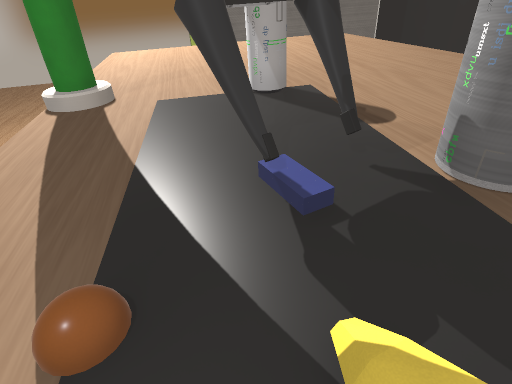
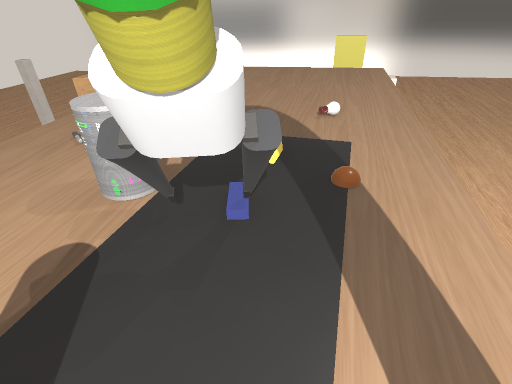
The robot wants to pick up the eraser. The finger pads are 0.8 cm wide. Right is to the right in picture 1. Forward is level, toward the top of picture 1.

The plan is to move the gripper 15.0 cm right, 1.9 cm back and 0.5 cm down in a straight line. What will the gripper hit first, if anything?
The can
